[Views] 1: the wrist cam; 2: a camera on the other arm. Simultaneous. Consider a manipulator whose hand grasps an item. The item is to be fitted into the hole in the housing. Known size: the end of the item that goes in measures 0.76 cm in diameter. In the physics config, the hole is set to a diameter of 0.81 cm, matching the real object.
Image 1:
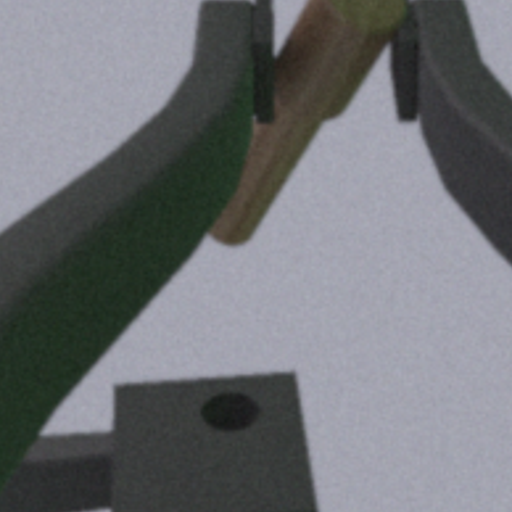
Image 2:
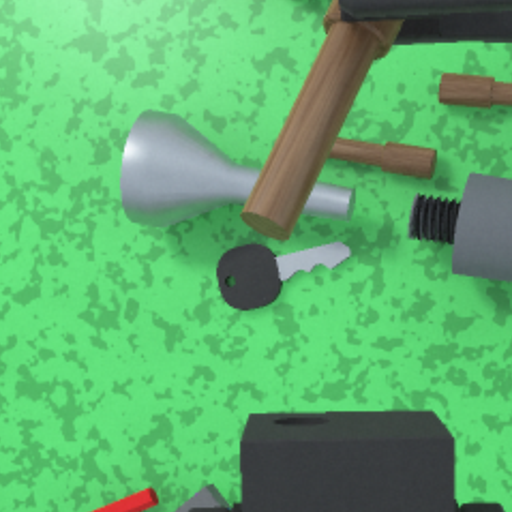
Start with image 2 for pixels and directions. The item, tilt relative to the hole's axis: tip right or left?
left

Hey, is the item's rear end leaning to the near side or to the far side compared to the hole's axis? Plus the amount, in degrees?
far side, 19°

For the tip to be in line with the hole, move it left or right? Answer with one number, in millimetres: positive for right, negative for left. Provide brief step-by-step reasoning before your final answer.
Tip at (264, 226), hole at (301, 421)
Gap along the axis ≈ 27.4 mm
Pushed straight in, it lands at (269, 421)
Its miss has a component of 32.1 px left
Scale that way ≈ 6.99 px/mm
Offset = 32.1 / 6.99 = 4.6 mm
Final answer: 4.6

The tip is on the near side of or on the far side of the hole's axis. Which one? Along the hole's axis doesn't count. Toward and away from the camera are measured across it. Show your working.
Image 2: tip at (264, 226), hole at (301, 421)
Image 1: tip at (228, 221), hole at (230, 411)
Let g be the gap along the axis, d the offset away from image 2's camera, and s the offset to the right in image 2
s ≈ -4.6 mm
In image 2 it looks 27.2 mm out along the axis: 0.99 g + 0.14 d = 27.2
In image 1 it looks 0.5 mm across the axis (right is positive): 1.0 d + 0.06 s = 0.5
Solving: g = 27.4 mm, d = 0.8 mm
Final answer: far side
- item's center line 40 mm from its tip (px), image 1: (336, 39)
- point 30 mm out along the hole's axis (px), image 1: (224, 223)
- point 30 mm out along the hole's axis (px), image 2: (297, 206)
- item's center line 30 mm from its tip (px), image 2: (352, 43)
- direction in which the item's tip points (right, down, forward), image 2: [-0.41, 0.90, -0.14]
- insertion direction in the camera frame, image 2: [0.02, 0.98, 0.18]
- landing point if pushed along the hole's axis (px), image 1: (233, 389)

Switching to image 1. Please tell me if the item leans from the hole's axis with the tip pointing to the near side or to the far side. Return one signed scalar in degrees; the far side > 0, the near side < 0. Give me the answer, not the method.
26

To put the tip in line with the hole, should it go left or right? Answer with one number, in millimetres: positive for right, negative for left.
-0.5
